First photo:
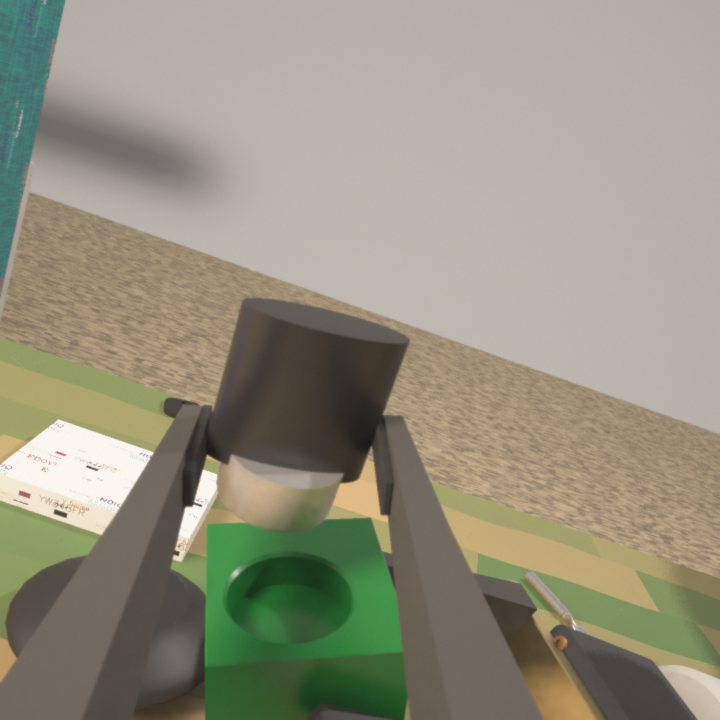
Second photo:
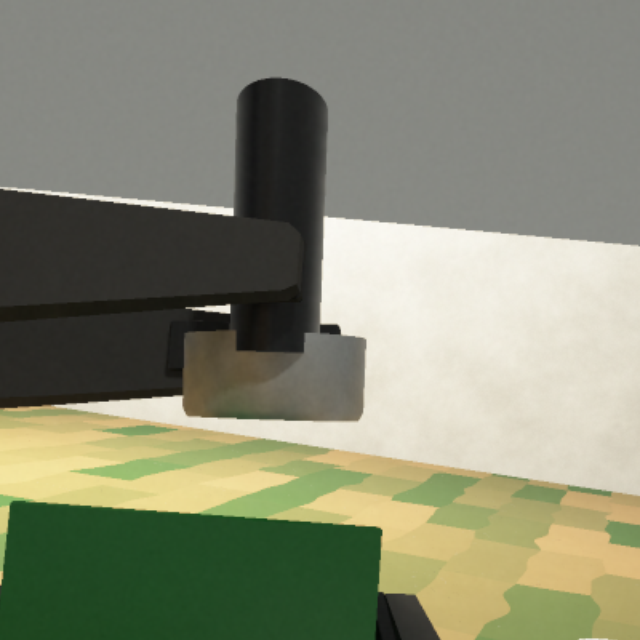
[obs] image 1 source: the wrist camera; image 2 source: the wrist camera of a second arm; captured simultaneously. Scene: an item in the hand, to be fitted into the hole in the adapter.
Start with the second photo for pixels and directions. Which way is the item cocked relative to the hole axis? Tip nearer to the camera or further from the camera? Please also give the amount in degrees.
Further, 12 degrees
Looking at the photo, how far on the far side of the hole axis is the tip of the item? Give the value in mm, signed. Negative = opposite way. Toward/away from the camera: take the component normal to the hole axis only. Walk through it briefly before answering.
The second photo: tip at [272, 418], hole at [182, 532]
The first photo: tip at [273, 496], hole at [290, 593]
Let g be the gap along the axis, d the offset away from the second photo's camera, and s the offset to the right in the second photo
s ≈ 12.6 mm
In the second photo it looks 19.2 mm out along the axis: 0.99 g - 0.1 d = 19.2
In the first photo it looks -5.5 mm across the axis (right is positive): -0.97 d - 0.22 s = -5.5
Solving: g = 19.7 mm, d = 2.8 mm
Final answer: +2.8
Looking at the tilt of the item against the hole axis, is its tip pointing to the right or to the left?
Right
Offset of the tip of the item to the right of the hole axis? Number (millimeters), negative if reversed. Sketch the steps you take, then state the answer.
Tip at [272, 418], hole at [182, 532]
Gap along the axis ≈ 19.6 mm
Pushed straight in, it lands at [262, 541]
Its miss has a component of 81.0 px to the right
Scale that way ≈ 6.44 px/mm
Offset = 81.0 / 6.44 = 12.6 mm
Final answer: +12.6
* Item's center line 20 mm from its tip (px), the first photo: [295, 426]
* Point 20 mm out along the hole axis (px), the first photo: [294, 524]
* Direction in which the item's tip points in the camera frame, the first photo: [-0.30, 0.88, 0.37]
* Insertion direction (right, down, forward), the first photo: [-0.08, 0.92, 0.39]
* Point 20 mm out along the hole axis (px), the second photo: [193, 405]
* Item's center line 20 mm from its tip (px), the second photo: [276, 291]
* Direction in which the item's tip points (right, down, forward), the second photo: [-0.03, 1.00, 0.09]
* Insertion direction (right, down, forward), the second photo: [-0.08, 0.99, -0.12]
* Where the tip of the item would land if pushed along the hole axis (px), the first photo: [270, 561]
